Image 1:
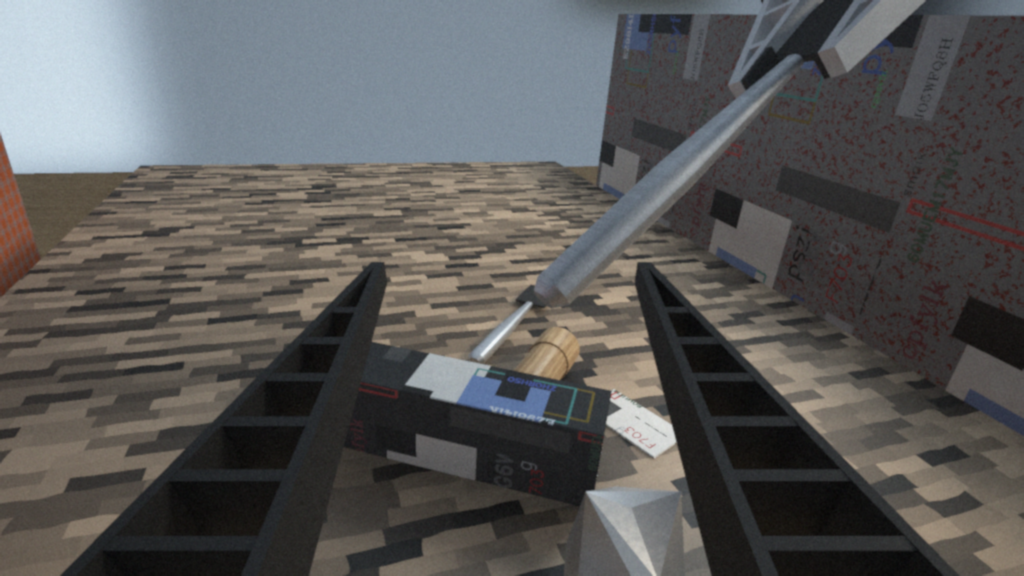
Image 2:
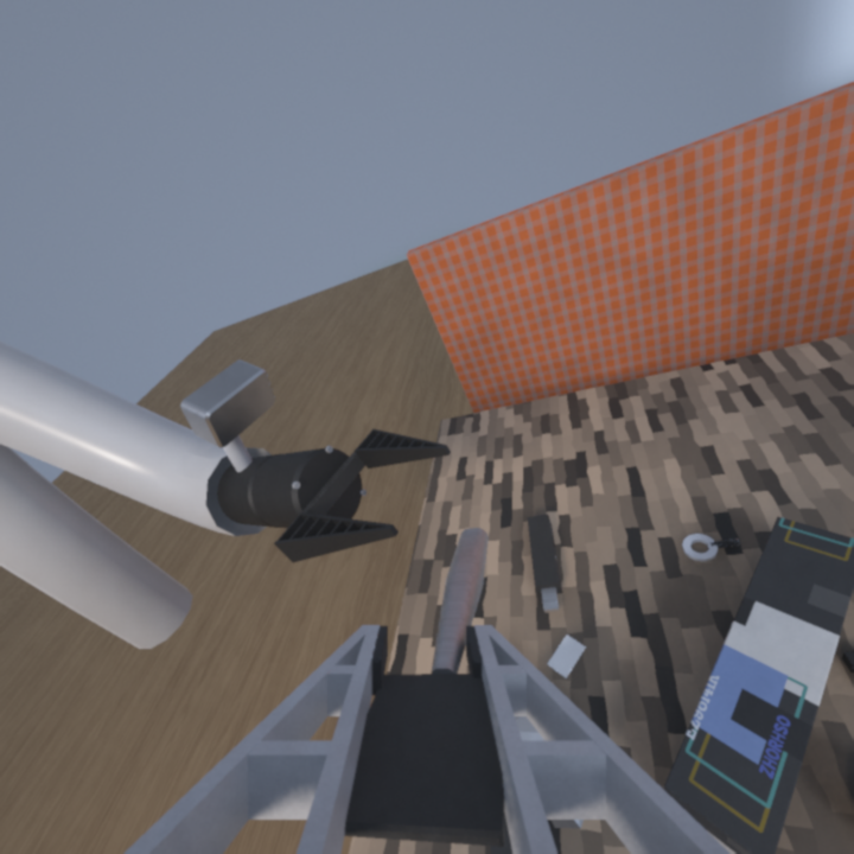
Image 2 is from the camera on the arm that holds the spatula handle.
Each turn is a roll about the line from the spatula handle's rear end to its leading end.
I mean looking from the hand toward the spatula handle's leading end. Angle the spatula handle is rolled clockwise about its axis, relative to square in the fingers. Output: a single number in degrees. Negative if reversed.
-7

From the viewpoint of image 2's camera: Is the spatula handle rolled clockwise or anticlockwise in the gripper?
Anticlockwise

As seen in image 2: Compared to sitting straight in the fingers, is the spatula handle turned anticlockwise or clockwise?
Anticlockwise

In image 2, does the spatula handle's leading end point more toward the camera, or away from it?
Away

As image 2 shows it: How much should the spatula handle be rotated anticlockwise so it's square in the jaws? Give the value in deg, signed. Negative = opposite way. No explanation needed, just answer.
-7
